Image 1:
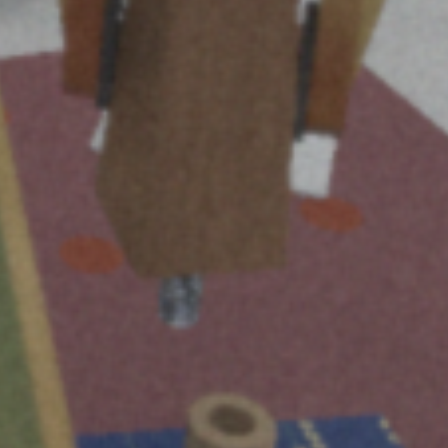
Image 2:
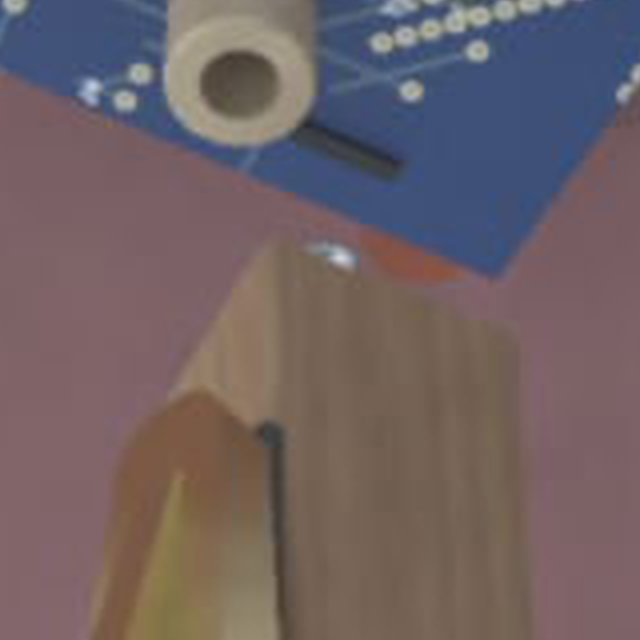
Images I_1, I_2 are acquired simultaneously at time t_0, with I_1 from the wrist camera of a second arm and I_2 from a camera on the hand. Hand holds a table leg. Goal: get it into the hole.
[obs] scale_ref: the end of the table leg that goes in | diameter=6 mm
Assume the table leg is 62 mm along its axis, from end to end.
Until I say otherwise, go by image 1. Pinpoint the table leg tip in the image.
(177, 315)

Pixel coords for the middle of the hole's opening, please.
(232, 420)

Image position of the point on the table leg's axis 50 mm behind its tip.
(210, 12)

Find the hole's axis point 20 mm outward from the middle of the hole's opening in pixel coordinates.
(246, 306)

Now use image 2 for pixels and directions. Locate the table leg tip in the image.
(323, 271)

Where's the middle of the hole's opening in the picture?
(240, 85)

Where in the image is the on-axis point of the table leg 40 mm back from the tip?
(346, 615)

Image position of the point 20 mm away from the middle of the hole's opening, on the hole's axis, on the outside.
(237, 227)

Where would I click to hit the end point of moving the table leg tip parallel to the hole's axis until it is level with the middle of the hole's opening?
(320, 149)

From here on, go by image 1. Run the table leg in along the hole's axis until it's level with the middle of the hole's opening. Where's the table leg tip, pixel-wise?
(167, 412)

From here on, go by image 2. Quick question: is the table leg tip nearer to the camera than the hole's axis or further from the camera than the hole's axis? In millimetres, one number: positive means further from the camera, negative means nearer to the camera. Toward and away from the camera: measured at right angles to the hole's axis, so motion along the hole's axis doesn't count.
6.4

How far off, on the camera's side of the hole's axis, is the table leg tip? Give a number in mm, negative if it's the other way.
-6.4

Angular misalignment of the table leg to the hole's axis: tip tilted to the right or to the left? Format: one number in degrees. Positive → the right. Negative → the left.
-2

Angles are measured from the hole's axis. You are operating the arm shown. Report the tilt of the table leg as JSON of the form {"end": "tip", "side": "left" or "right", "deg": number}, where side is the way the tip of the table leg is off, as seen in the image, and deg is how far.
{"end": "tip", "side": "left", "deg": 2}

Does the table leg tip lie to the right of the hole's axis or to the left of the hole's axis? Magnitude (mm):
right, 6.8 mm

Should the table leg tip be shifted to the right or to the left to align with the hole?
left

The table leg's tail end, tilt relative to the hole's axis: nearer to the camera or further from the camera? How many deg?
nearer, 1 degree

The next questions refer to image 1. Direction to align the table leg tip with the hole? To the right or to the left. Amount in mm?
right, 9.3 mm
